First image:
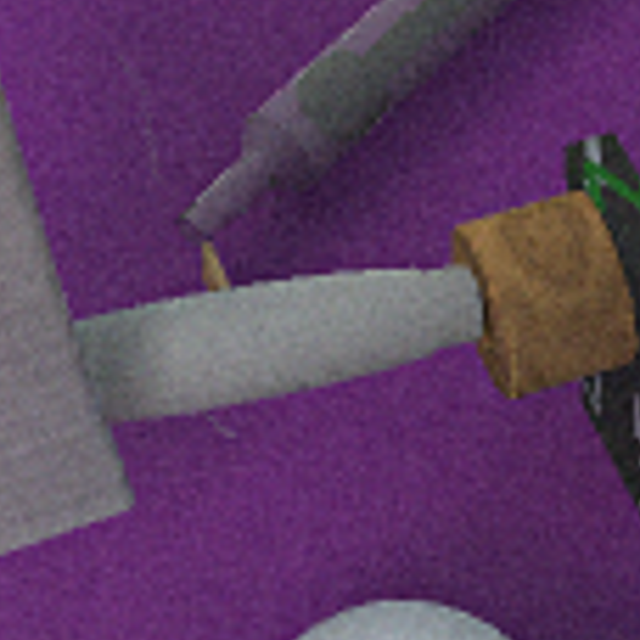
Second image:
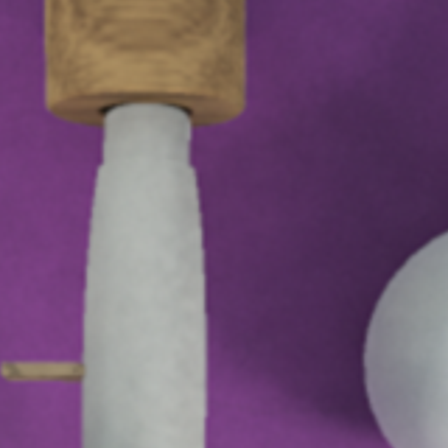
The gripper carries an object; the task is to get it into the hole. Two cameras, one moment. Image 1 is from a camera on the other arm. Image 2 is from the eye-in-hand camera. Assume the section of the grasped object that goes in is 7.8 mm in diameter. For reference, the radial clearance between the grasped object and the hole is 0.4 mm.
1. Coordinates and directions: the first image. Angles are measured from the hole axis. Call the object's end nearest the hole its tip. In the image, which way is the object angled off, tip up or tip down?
Tip down
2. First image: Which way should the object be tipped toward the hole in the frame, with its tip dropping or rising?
rising
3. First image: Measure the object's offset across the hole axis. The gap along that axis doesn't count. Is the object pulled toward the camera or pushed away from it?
pulled
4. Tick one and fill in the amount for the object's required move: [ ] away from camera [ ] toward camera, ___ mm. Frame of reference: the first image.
Away from camera, 2 mm
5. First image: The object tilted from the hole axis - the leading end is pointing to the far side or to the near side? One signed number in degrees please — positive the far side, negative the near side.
6
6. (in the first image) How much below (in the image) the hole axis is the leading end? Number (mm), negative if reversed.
-1
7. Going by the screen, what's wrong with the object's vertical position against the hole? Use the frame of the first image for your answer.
It's high
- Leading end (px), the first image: (470, 302)
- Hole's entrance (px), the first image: (481, 314)
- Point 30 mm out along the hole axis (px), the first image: (195, 401)
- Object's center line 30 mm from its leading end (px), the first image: (178, 356)
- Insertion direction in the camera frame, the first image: [0.91, -0.31, 0.26]
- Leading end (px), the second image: (147, 118)
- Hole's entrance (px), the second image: (145, 112)
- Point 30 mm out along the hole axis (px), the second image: (145, 431)
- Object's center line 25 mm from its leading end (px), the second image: (144, 388)
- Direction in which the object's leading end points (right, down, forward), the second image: [0.01, -1.00, 0.05]
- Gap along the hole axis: 1 mm
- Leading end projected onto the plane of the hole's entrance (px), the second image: (147, 106)
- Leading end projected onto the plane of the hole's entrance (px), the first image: (480, 300)
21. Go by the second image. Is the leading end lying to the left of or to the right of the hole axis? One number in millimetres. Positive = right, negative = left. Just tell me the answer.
0
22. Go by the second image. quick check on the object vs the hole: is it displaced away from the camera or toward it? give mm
toward the camera, 2 mm
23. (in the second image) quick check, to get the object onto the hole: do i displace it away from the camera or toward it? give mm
away from the camera, 2 mm
